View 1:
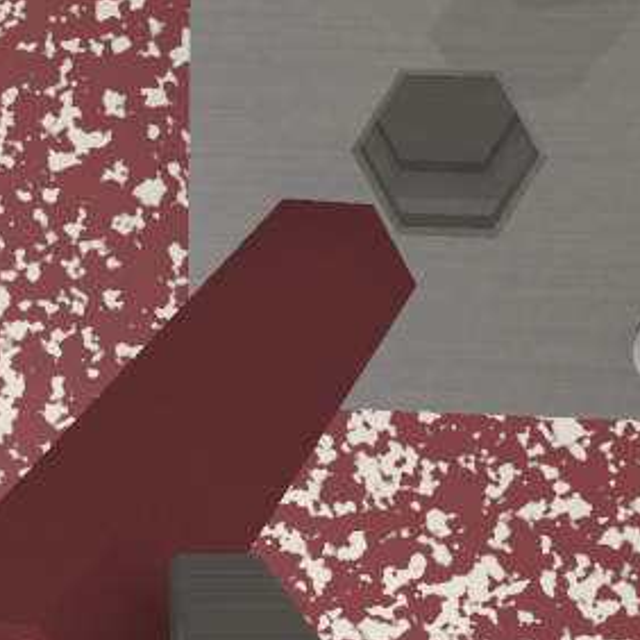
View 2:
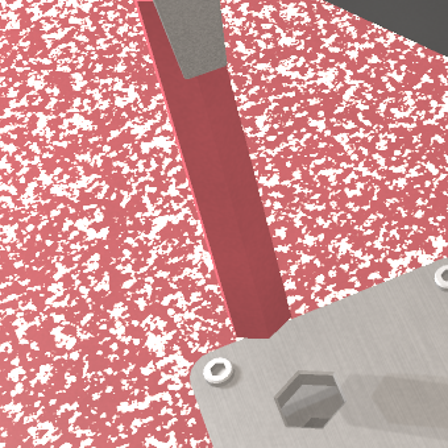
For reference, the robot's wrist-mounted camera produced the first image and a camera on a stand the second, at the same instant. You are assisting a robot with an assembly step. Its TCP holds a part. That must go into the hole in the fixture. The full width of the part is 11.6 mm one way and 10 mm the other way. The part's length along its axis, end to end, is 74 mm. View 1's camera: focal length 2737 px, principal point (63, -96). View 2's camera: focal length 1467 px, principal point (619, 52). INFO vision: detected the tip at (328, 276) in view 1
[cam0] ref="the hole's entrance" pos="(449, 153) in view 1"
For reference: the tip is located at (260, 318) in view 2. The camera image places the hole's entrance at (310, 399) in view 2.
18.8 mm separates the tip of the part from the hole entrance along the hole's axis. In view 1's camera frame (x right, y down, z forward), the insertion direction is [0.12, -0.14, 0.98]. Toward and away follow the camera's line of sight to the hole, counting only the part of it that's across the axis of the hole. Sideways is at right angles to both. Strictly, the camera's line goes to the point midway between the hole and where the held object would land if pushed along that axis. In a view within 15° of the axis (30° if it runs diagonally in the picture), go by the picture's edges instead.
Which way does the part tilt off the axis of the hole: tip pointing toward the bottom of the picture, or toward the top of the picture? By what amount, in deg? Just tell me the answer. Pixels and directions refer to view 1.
1 deg down
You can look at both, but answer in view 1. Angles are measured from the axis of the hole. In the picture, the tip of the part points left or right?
right
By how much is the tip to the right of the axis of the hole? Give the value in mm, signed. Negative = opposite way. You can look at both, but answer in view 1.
-8
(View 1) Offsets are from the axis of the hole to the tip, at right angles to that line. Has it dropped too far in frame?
Yes
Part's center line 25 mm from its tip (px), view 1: (243, 386)
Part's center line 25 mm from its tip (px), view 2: (232, 217)
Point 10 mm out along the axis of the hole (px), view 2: (302, 370)
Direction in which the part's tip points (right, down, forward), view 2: [0.04, 0.79, 0.61]
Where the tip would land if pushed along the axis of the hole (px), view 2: (276, 373)
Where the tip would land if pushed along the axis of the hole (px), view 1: (334, 203)
